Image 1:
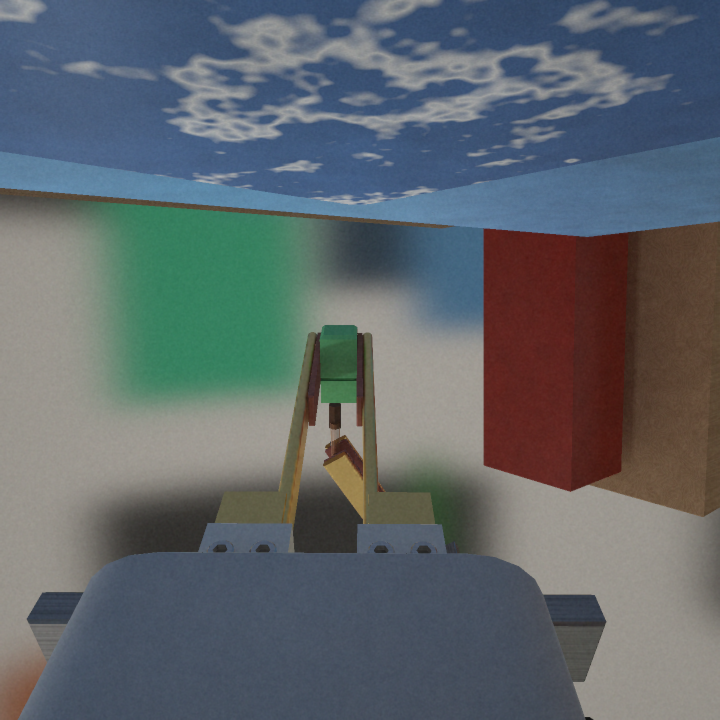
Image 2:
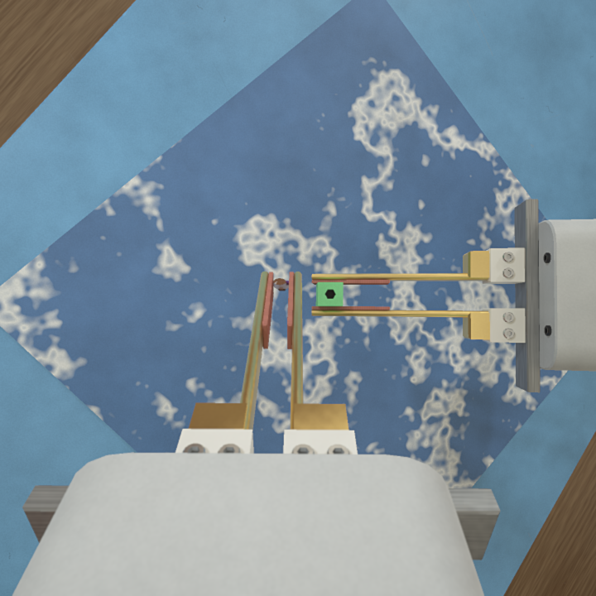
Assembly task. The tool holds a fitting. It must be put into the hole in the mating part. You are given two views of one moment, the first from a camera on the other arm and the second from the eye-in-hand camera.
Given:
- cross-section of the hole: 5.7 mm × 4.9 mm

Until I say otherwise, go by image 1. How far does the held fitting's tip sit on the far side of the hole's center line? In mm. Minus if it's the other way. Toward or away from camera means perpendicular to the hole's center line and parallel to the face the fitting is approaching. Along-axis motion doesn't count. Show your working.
Tip at [334, 404], hole at [339, 394]
Gap along the axis ≈ 15.8 mm
Pushed straight in, it lands at [334, 368]
Its miss has a component of 26.5 px away from the camera
Scale that way ≈ 1.1 px/mm
Offset = 26.5 / 1.1 = 24.1 mm
So: 24.1
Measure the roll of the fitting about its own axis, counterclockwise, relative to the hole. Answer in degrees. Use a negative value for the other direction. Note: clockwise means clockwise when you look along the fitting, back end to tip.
0
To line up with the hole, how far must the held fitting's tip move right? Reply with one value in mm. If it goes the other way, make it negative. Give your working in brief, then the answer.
Tip at [334, 404], hole at [339, 394]
Gap along the axis ≈ 15.8 mm
Pushed straight in, it lands at [334, 368]
Its miss has a component of 4.9 px left
Scale that way ≈ 2.7 px/mm
Offset = 4.9 / 2.7 = 1.8 mm
So: 1.8
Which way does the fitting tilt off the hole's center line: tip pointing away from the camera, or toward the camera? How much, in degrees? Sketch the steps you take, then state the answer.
Tip at [334, 404]
20 mm back along its center line: [335, 447]
If it were straight, that would be at [335, 447]
The difference has a component of 0.1 px toward the camera
At about 1.26 px/mm, that's 0.1 / 1.26 = 0.1 mm
Its back end leans asin(0.1 / 20) = 0° that way
So: 0°
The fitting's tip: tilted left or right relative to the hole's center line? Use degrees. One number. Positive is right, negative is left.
0
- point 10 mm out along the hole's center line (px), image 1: [339, 420]
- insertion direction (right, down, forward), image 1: [0.01, -0.93, -0.37]
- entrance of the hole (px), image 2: [330, 294]
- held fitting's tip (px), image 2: [282, 286]
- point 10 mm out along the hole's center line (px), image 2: [331, 293]
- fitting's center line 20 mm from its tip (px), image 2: [280, 283]
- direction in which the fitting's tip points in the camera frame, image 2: [0.00, 0.03, 1.00]
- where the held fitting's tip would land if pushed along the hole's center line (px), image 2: [283, 288]
